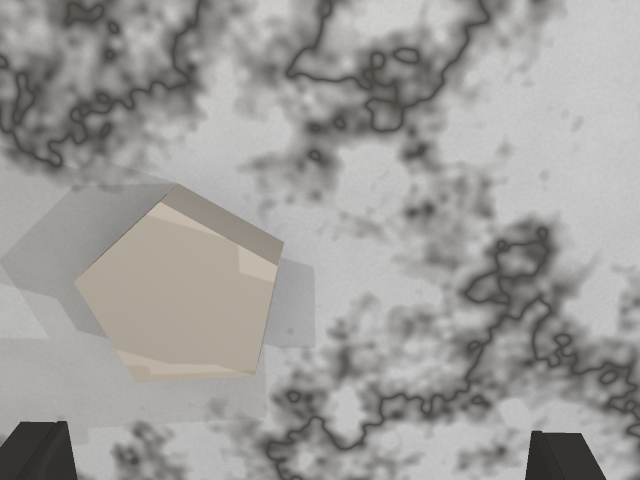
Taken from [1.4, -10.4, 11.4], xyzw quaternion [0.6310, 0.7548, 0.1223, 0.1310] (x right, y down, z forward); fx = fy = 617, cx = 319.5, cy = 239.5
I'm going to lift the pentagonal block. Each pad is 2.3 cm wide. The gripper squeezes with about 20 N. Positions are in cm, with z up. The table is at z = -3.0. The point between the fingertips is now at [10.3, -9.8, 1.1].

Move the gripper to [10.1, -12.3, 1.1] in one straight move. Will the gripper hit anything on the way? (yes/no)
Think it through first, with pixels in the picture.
Path of the gripper's tip: [296, 470] to [175, 439]
Height above the table: 4.1 cm to 4.1 cm
Nothing is in the way.
Answer: no

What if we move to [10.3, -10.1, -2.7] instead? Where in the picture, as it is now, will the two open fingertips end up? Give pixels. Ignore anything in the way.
[122, 363] and [472, 369]

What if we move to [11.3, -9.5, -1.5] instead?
[128, 426] and [495, 433]
